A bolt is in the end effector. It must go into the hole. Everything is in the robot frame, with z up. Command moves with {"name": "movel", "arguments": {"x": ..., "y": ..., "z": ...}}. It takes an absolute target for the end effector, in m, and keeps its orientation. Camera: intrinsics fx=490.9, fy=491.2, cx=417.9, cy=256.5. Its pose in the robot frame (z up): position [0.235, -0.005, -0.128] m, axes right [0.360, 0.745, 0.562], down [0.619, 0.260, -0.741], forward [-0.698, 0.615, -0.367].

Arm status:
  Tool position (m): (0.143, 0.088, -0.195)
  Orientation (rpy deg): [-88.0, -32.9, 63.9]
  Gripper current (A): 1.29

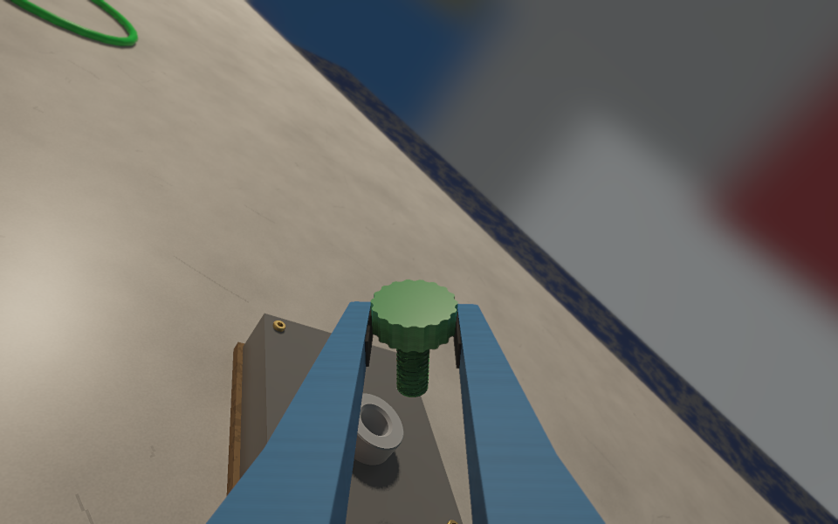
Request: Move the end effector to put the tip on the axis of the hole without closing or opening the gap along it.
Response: {"name": "movel", "arguments": {"x": 0.138, "y": 0.091, "z": -0.195}}

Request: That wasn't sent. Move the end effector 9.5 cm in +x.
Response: {"name": "movel", "arguments": {"x": 0.238, "y": 0.088, "z": -0.195}}
